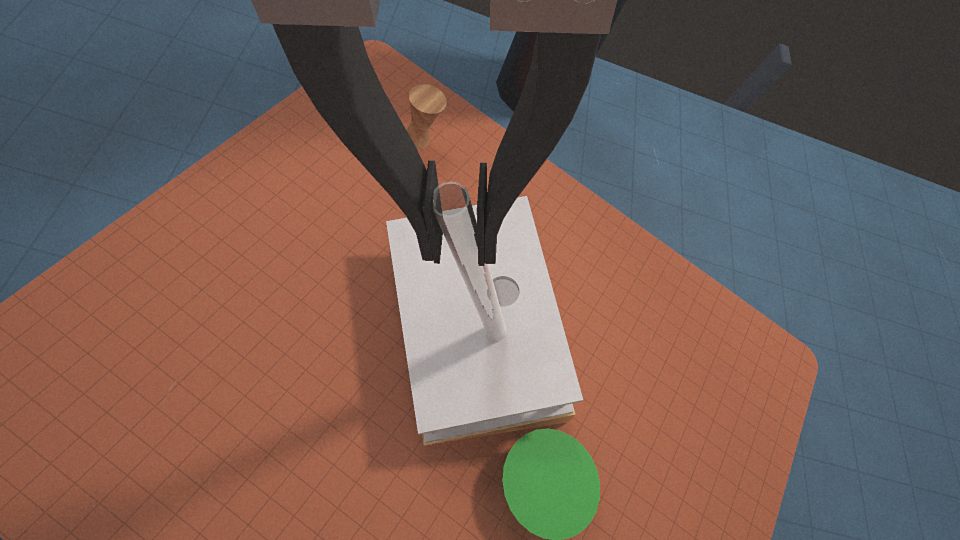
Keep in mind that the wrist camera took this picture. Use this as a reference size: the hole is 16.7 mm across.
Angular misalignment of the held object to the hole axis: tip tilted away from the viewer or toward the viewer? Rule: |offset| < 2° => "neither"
away

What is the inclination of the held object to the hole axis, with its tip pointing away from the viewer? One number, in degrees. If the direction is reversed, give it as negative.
6

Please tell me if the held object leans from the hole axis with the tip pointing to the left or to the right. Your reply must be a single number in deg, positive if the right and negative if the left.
5

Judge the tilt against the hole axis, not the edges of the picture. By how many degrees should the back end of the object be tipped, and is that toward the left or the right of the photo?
5°, toward the right.

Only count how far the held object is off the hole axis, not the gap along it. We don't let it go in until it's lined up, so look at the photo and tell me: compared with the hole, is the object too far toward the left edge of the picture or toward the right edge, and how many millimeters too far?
Toward the left edge, 1.9 mm

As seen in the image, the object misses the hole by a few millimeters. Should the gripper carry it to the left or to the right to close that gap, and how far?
To the right, 1.9 mm

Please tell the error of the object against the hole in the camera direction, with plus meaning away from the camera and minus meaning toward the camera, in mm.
-21.9 mm

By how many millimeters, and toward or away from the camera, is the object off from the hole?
21.9 mm toward the camera.

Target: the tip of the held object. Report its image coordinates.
(496, 331)

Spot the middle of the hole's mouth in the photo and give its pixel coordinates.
(503, 291)

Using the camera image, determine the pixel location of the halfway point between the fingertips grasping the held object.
(460, 244)

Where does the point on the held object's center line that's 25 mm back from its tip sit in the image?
(492, 319)

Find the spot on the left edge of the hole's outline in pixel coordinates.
(486, 289)

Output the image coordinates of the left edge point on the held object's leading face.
(487, 330)

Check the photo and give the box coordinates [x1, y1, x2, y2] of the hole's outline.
[486, 276, 519, 306]

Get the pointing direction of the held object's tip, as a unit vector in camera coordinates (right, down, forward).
[0.12, 0.32, 0.94]

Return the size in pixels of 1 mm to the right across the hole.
2.0

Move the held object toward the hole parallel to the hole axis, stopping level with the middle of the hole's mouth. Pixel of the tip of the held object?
(496, 331)

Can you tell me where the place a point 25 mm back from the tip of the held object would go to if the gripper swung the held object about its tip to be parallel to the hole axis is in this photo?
(497, 314)
